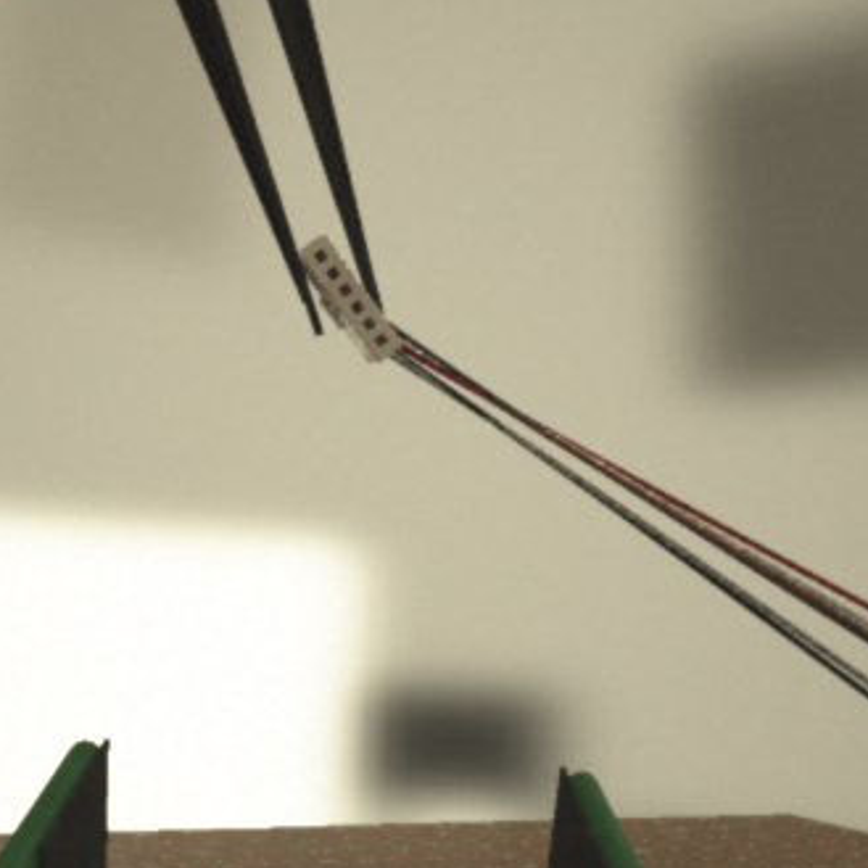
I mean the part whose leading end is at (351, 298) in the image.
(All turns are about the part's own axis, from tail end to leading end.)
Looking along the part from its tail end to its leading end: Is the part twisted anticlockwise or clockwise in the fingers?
Clockwise

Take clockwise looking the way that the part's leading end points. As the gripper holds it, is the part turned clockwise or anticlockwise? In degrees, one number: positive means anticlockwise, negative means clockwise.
-18
